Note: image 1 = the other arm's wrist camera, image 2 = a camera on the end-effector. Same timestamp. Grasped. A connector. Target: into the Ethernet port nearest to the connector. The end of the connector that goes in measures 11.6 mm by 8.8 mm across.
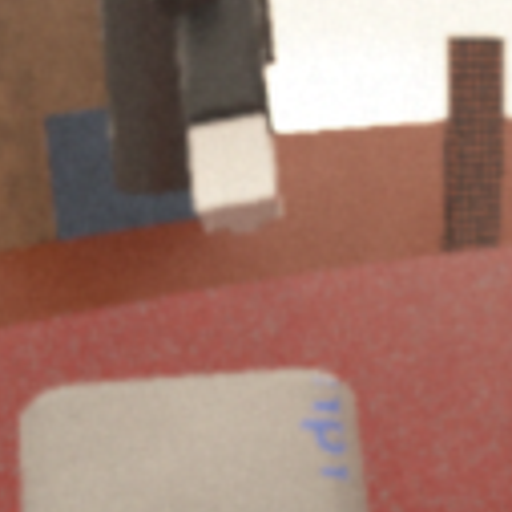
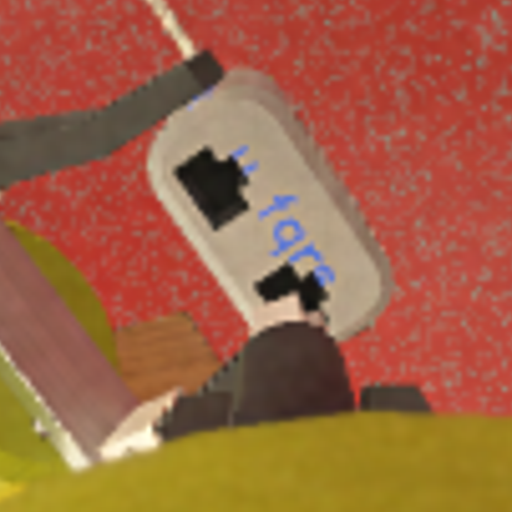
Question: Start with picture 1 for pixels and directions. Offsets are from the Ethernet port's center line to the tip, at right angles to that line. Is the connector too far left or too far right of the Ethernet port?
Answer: left
